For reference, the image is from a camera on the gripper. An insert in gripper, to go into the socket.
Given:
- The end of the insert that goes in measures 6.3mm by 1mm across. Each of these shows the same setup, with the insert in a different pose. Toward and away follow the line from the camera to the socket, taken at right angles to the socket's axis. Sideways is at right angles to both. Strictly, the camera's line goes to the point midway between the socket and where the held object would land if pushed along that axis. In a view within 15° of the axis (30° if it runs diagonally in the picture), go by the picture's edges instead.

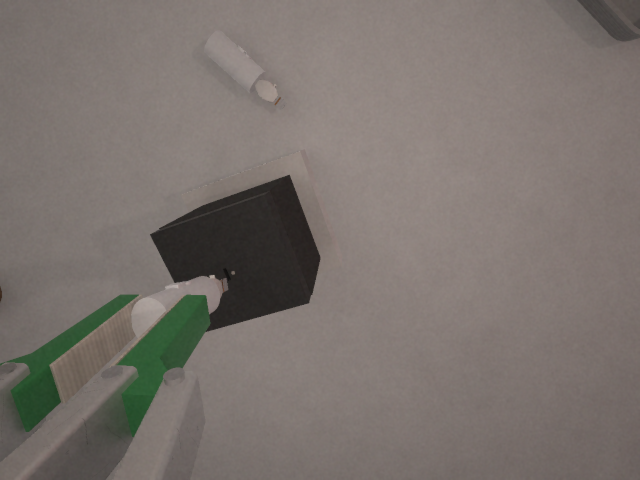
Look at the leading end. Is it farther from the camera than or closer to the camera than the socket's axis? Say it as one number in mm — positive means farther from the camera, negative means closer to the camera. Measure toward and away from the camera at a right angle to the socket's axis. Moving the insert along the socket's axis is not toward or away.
+2.0
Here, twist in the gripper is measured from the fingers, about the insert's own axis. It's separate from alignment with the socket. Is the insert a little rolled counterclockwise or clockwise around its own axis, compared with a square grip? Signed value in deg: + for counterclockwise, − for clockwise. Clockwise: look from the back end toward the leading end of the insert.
+8
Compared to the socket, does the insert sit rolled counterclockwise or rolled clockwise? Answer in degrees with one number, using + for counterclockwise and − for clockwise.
-9
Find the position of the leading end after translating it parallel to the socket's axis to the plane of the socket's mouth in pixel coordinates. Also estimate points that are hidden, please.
(229, 280)

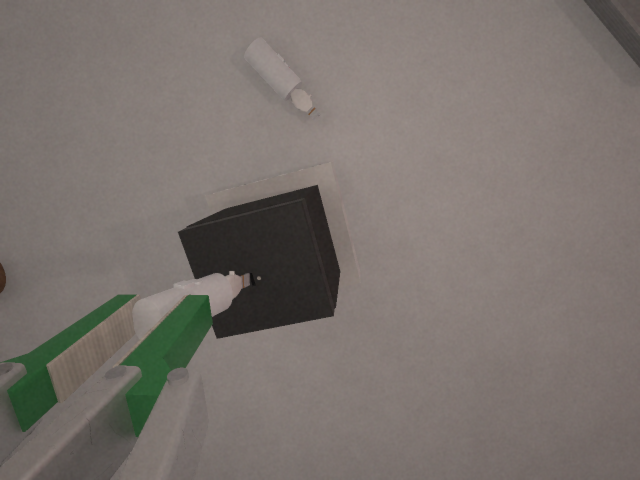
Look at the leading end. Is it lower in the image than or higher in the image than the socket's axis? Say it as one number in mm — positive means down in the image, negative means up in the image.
-0.9
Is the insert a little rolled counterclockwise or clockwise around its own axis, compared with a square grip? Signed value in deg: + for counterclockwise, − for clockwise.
-1
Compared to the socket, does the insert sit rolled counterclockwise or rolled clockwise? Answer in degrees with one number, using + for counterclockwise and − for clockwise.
-13
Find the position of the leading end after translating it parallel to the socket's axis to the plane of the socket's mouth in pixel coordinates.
(249, 277)

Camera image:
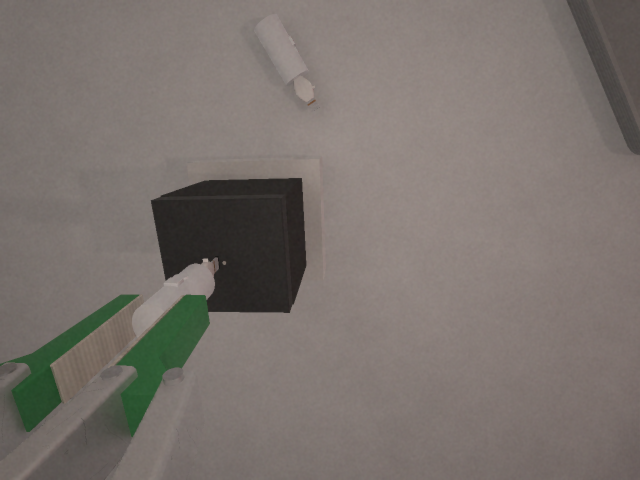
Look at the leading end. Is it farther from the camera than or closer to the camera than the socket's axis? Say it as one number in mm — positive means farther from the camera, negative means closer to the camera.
0.0
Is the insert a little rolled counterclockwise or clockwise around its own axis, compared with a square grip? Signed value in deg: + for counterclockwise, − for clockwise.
0
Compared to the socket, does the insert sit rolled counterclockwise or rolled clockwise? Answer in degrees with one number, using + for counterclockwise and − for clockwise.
0
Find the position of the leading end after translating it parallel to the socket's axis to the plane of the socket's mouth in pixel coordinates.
(217, 262)

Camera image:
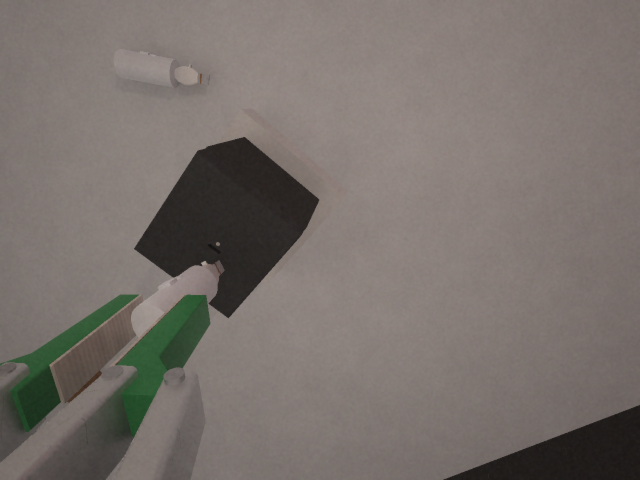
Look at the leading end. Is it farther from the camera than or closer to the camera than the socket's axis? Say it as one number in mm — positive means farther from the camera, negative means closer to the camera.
+4.5
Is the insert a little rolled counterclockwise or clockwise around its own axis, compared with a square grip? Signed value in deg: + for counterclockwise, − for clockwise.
+21
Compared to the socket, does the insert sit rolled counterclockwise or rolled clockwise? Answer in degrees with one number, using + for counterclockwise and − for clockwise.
-27
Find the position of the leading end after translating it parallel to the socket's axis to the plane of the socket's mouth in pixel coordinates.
(221, 265)

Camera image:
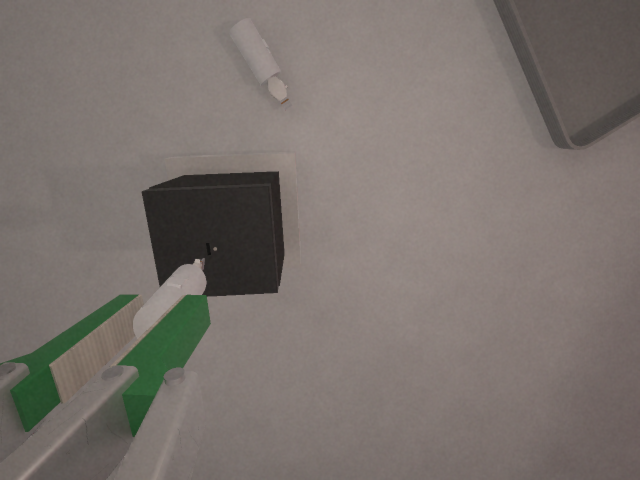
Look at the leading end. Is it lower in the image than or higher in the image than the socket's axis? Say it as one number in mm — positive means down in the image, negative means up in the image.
+3.5
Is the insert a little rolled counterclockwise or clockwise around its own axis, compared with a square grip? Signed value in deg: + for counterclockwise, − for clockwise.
-15
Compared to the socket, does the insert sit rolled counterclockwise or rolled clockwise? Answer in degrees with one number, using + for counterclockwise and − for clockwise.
-15
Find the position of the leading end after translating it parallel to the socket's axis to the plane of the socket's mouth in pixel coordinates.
(209, 255)

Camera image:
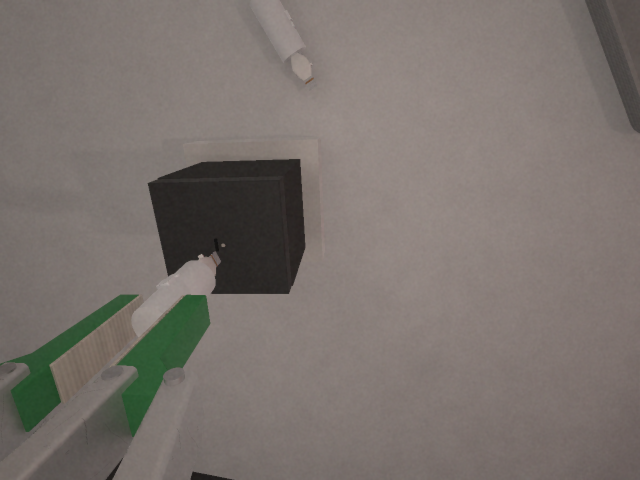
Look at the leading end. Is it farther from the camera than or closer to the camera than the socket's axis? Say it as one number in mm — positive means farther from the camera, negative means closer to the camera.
+2.5
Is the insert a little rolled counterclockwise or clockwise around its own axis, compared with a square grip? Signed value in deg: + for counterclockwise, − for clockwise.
+20
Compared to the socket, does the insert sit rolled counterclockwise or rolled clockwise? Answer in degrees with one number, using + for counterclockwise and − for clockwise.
+20
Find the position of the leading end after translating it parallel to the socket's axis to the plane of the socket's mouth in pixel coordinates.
(220, 253)

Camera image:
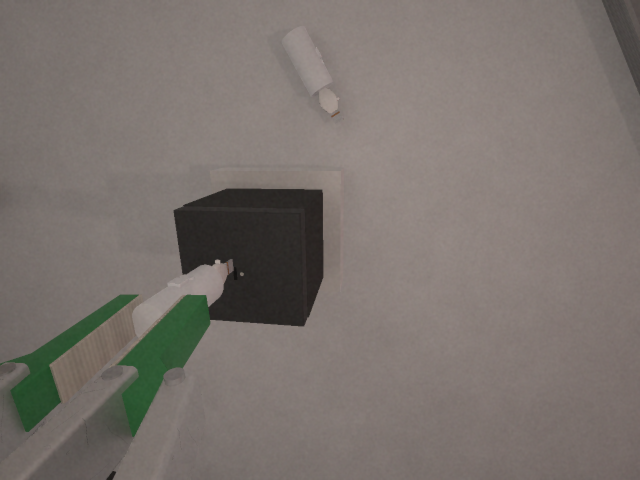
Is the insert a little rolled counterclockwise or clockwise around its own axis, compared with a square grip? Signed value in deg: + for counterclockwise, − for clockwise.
0
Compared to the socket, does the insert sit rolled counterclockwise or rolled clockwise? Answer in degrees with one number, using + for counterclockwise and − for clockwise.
+1
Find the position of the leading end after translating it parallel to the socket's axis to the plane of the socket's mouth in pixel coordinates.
(233, 263)
